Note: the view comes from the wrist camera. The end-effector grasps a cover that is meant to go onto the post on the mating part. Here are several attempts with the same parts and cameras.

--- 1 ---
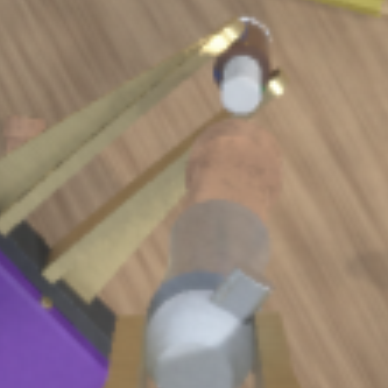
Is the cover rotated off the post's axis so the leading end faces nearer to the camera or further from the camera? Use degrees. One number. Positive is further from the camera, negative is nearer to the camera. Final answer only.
-3
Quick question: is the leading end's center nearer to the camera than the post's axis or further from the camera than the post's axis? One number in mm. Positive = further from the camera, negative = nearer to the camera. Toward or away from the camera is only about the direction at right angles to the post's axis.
1.5
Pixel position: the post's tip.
(240, 96)
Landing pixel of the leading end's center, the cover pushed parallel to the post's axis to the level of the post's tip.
(240, 101)
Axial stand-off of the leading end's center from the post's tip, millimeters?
Can't tell exactly at this size: roughly 42 to 71 mm. A closer look would help.

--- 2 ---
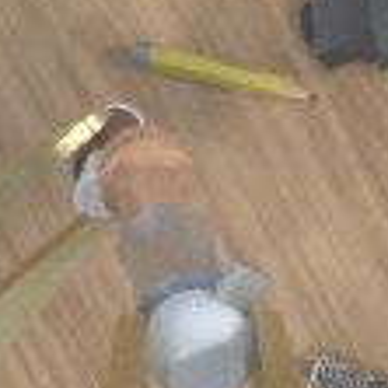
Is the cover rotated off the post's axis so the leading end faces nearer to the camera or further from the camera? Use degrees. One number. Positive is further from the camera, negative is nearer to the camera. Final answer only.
-5
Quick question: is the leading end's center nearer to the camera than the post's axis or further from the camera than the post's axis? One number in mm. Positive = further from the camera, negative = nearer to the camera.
-10.5
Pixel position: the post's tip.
(97, 197)
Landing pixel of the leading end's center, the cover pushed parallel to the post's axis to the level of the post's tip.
(143, 163)
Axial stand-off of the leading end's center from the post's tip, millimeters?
Can't tell exactly at this size: roughly 0 to 22 mm. A closer look would help.
